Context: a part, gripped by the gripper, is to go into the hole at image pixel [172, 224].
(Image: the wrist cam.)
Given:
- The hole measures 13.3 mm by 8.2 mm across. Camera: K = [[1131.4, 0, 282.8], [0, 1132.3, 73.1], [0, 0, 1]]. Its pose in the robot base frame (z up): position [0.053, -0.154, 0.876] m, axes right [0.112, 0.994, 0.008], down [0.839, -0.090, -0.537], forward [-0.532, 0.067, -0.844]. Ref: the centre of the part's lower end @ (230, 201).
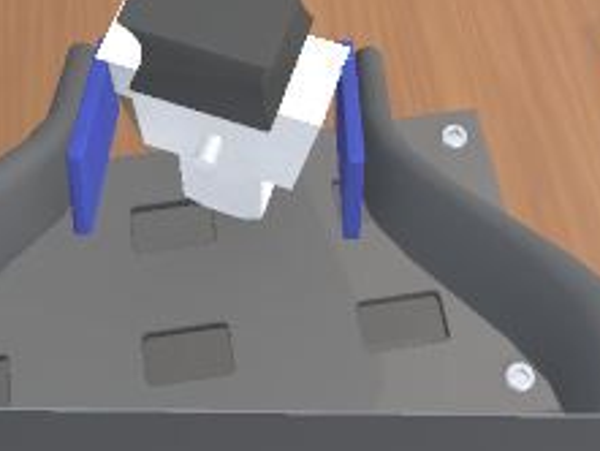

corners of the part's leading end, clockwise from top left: (214, 183), (256, 196), (247, 220), (205, 206)
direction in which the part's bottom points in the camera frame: [-0.02, 0.52, 0.86]
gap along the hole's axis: 2.8 mm
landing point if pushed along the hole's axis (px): (231, 208)
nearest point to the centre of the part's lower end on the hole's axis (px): (171, 217)
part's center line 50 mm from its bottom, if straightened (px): (218, 25)
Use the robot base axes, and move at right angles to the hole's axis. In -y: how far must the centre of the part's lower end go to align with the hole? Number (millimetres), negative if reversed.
9.8
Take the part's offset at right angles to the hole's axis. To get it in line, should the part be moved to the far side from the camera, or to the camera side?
To the camera side, 1.4 mm.
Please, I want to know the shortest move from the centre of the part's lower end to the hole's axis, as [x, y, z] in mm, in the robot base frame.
[1.7, -9.8, 0.0]
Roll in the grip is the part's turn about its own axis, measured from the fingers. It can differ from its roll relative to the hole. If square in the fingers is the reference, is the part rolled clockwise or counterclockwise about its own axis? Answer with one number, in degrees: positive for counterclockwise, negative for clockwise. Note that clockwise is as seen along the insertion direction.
-18
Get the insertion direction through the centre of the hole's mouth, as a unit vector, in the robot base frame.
[0.00, 0.00, -1.00]
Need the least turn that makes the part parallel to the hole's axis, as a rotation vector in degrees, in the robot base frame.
[0, -1, 0]
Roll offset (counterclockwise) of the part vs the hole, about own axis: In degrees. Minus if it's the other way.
-28
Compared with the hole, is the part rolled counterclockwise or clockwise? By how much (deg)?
clockwise, 28 deg
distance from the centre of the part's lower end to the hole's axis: 10.0 mm
